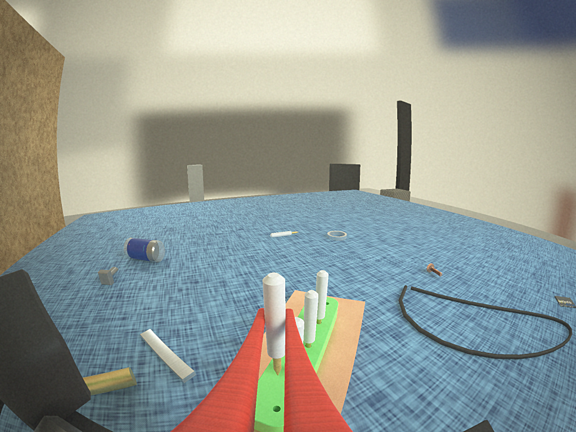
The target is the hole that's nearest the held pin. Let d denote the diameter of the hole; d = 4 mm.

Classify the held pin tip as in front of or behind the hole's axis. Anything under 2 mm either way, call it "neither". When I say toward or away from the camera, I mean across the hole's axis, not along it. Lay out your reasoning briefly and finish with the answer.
Tip at (277, 375), hole at (276, 408)
Gap along the axis ≈ 23.0 mm
Pushed straight in, it lands at (279, 398)
Its miss has a component of 9.7 px away from the viewer
Scale that way ≈ 1.53 px/mm
Offset = 9.7 / 1.53 = 6.3 mm
Answer: behind
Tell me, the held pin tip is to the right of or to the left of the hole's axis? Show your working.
Tip at (277, 375), hole at (276, 408)
Gap along the axis ≈ 23.0 mm
Pushed straight in, it lands at (279, 398)
Its miss has a component of 3.2 px to the right
Scale that way ≈ 1.97 px/mm
Offset = 3.2 / 1.97 = 1.6 mm
Answer: right
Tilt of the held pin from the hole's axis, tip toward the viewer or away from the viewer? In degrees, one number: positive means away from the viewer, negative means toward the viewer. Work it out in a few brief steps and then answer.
If it were straight, the held pin would be seen about 37° from end-on
It's seen about 39° from end-on
Its back end leans 39 - 37 = 2° away from the viewer, so its tip points toward the viewer
Answer: -2
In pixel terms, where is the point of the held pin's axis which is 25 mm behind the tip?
(275, 337)
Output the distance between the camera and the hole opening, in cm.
13.1 cm
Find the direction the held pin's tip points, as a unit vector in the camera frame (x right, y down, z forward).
[0.01, 0.98, 0.21]
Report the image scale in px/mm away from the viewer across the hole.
1.6
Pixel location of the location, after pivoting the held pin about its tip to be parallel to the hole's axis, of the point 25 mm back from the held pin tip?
(276, 338)
